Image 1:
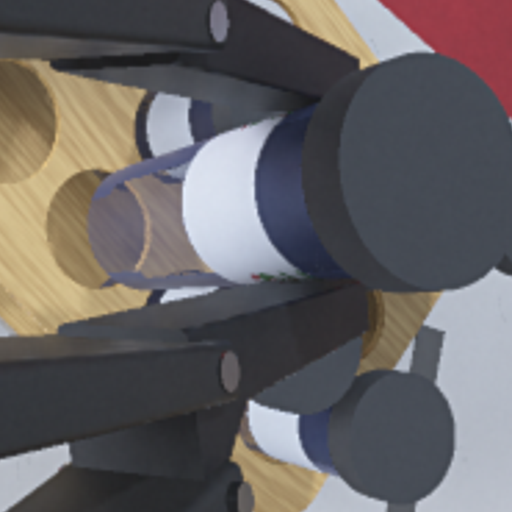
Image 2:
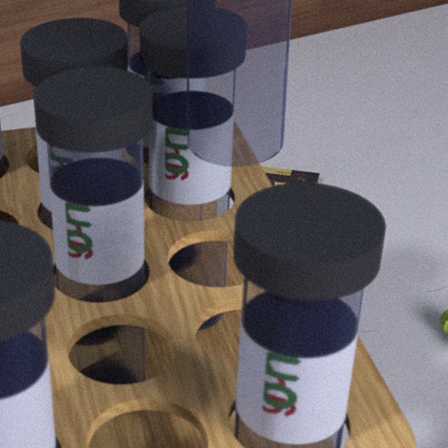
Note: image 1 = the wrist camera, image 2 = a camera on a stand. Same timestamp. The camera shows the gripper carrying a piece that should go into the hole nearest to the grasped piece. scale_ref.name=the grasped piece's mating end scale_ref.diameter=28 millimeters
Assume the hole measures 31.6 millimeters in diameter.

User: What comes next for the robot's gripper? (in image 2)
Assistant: Swing the piece's rear end 3 deg further from the camera, pivoting on its leading end. Move the piece 4.1 mm to the left and 1.9 mm further from the camera. Then guide it straight in.

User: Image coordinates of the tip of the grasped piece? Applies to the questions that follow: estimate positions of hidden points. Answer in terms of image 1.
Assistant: (140, 228)

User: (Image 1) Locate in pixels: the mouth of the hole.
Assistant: (99, 229)

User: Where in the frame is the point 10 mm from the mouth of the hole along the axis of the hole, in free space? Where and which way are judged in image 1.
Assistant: (111, 228)

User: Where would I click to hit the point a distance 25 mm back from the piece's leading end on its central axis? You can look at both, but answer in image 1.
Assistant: (182, 220)

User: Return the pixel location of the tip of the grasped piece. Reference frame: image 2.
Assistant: (235, 143)

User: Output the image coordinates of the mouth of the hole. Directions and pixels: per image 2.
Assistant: (216, 257)

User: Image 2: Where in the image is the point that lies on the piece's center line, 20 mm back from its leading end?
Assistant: (236, 82)

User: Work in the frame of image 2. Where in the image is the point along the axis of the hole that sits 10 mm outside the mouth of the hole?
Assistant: (217, 232)

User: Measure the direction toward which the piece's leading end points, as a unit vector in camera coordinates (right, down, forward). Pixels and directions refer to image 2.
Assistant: [0.08, 0.77, 0.63]

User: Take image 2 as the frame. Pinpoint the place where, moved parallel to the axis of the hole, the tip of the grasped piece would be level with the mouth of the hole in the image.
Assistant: (229, 262)

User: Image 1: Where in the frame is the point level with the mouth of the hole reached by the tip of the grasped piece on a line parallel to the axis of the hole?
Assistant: (84, 230)
